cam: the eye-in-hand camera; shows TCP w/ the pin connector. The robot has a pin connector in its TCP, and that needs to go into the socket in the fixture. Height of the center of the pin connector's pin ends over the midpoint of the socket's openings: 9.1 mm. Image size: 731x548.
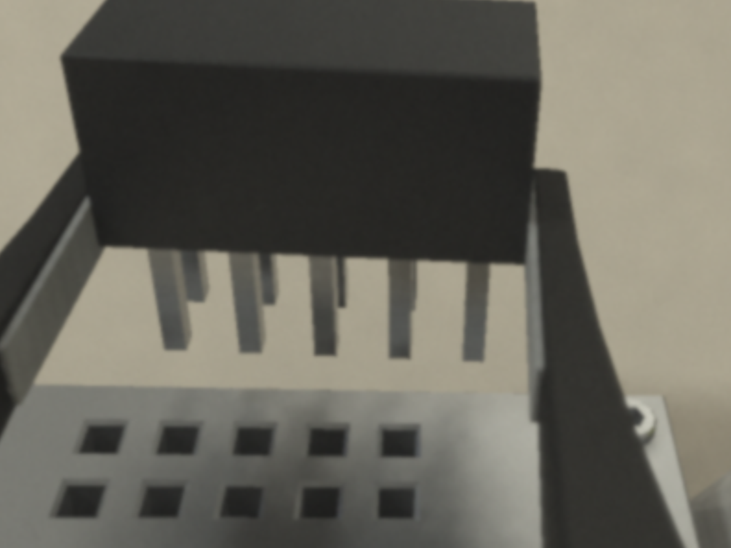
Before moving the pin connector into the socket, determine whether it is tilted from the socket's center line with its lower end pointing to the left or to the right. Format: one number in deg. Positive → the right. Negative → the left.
+1.2
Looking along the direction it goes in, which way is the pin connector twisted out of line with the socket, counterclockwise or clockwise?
It's twisted 2.9° clockwise out of line.
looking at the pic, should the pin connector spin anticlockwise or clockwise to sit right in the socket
anticlockwise
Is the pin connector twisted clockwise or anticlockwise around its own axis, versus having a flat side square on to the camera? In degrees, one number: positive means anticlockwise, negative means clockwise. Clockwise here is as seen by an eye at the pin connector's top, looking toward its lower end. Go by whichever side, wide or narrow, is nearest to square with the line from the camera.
-9.4
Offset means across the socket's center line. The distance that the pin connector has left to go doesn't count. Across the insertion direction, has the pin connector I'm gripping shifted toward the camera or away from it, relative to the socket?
It has shifted away from the camera.
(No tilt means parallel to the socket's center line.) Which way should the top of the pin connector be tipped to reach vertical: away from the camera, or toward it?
toward
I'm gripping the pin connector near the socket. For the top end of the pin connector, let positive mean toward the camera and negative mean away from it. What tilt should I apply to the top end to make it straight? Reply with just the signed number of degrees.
2.2
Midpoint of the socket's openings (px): [247, 467]
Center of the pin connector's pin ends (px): [331, 324]
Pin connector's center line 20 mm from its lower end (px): [325, 175]
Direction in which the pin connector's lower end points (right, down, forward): [-0.07, 0.83, 0.55]
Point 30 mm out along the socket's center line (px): [227, 250]
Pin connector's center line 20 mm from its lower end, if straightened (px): [330, 179]
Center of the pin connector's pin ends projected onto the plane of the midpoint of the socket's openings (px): [332, 380]
